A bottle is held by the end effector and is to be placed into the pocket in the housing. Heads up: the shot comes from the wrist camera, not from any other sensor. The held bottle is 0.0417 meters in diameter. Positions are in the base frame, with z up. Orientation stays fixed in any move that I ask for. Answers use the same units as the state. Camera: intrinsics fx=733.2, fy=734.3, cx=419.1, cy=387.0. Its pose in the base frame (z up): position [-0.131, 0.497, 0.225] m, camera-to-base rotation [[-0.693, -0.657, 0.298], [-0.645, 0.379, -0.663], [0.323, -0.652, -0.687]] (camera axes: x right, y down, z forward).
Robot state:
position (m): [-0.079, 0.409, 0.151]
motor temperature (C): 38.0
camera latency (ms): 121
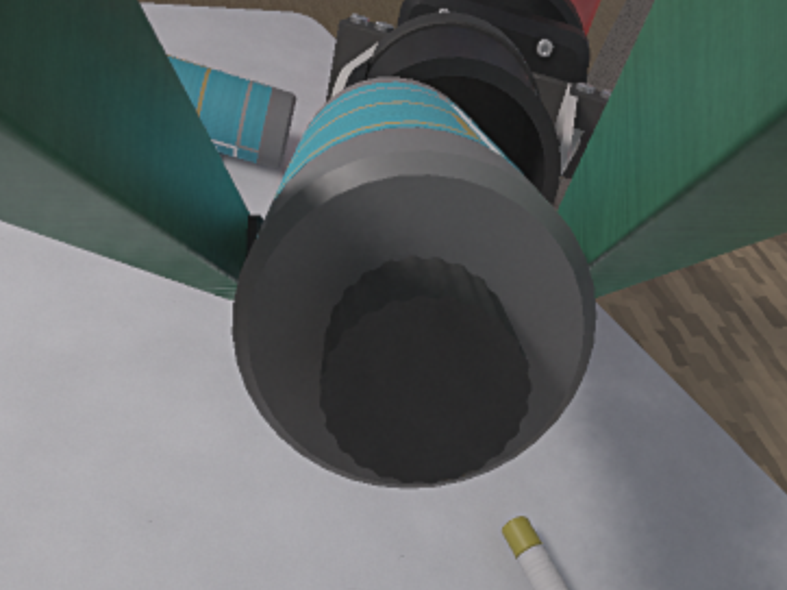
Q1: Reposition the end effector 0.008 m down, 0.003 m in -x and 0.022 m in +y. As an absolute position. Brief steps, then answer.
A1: Now at [-0.079, 0.409, 0.151]
Move by [-0.003, 0.022, -0.008]
x: -0.079 - 0.003 = -0.082
y: 0.409 + 0.022 = 0.431
z: 0.151 - 0.008 = 0.143
Answer: [-0.082, 0.431, 0.143]
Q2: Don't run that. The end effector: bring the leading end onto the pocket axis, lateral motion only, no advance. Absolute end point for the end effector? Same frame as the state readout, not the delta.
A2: [-0.089, 0.400, 0.153]
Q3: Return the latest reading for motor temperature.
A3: 38.0 C
